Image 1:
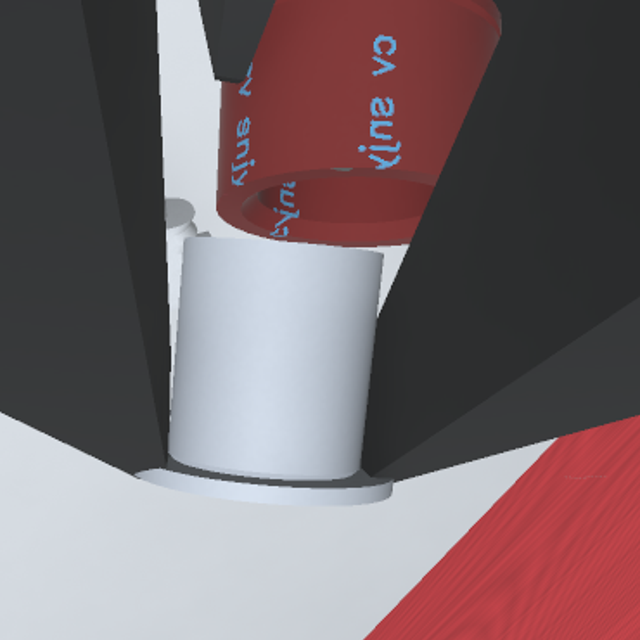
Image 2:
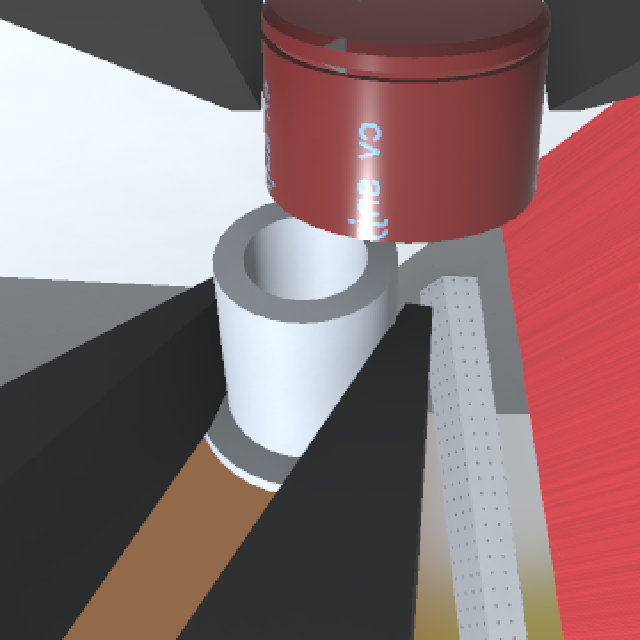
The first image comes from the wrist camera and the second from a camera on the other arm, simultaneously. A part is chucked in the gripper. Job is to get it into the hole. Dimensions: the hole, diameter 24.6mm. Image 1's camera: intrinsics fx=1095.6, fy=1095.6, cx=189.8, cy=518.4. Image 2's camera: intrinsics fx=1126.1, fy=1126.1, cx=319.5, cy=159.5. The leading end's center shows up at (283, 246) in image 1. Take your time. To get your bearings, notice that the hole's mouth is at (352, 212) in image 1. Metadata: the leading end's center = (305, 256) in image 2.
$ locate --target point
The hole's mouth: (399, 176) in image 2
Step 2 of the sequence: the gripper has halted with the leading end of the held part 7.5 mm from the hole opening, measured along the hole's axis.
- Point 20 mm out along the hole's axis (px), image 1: (345, 368)
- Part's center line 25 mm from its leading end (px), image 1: (263, 455)
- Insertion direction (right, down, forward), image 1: [0.04, -1.00, 0.00]
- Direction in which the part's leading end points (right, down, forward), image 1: [0.08, -0.98, -0.20]
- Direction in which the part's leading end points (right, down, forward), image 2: [-0.03, -0.79, -0.61]
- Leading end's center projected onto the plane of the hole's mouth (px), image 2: (304, 203)
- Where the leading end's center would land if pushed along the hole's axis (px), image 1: (286, 182)

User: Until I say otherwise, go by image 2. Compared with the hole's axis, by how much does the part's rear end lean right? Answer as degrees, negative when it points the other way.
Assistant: 1

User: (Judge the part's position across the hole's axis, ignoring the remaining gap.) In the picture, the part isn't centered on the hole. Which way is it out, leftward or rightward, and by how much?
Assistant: Leftward, 12.0 mm

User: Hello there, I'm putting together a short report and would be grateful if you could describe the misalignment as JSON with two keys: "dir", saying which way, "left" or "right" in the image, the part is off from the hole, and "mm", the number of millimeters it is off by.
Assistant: {"dir": "left", "mm": 12.0}

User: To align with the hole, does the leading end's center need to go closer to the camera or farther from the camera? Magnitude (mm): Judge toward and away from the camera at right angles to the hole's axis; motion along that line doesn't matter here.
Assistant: Farther, 7.9 mm

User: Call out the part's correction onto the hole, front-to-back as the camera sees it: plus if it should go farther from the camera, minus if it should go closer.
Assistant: +7.9 mm

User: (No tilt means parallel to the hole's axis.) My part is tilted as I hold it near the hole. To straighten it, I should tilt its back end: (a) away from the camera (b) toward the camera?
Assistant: b

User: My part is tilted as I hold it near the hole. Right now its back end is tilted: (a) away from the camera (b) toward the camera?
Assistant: a

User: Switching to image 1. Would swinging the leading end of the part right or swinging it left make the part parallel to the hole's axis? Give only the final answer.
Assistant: Left

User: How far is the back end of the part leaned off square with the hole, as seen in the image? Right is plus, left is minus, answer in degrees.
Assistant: -3°

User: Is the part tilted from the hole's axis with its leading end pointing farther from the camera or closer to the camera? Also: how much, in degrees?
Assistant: Closer, 12 degrees

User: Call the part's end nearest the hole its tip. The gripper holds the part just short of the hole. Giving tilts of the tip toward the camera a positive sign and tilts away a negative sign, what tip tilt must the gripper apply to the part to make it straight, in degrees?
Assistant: -12°
